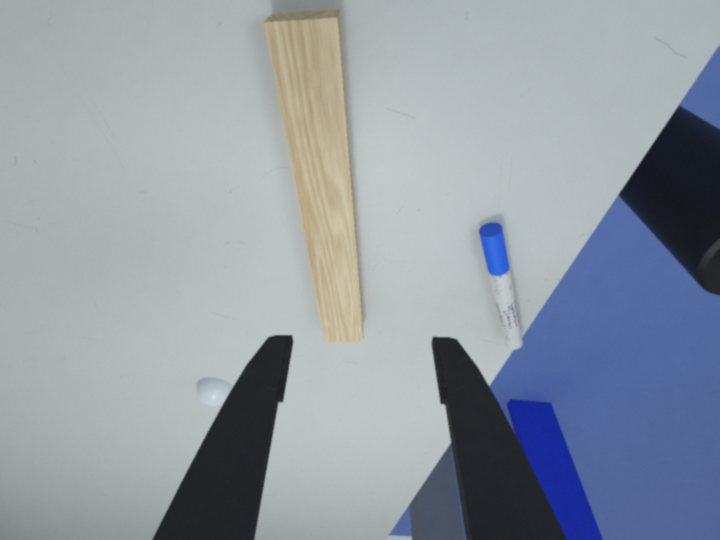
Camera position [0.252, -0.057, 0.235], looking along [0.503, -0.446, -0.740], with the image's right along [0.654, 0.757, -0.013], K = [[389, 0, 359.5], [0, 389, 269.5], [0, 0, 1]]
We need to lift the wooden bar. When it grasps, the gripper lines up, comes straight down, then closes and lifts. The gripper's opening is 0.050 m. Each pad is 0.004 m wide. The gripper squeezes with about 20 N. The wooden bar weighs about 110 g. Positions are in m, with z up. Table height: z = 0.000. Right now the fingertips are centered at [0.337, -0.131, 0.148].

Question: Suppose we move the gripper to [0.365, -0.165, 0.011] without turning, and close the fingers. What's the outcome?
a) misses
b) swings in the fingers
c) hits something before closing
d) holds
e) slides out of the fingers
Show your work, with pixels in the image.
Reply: Open fingertips: [317, 218] and [388, 219]
Their height above the table: 0.011 m
Way in: a finger hits the wooden bar at [313, 225].
Answer: c

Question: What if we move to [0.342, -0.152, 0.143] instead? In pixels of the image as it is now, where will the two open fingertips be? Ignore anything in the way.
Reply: [268, 354] and [393, 356]

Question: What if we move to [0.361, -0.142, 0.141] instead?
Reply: [319, 362] and [439, 363]

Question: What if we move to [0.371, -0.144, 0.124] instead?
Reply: [334, 342] and [442, 343]

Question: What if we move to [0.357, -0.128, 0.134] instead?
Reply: [337, 330] and [459, 332]
